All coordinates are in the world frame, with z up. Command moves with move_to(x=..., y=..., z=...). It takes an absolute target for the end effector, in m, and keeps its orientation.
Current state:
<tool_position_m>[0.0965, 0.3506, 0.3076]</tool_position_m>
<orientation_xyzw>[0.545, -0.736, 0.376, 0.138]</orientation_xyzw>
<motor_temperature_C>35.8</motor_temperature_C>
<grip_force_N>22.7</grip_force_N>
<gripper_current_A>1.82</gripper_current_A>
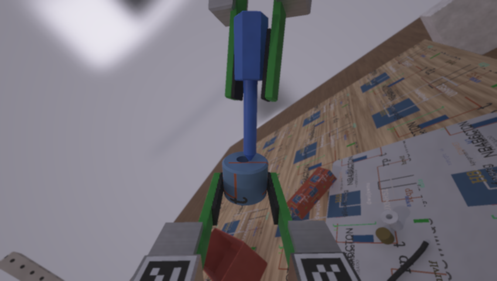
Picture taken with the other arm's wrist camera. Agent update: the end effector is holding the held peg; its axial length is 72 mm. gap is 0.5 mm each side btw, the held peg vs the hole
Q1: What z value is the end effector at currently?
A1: 0.3076

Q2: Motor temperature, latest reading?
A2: 35.8 C
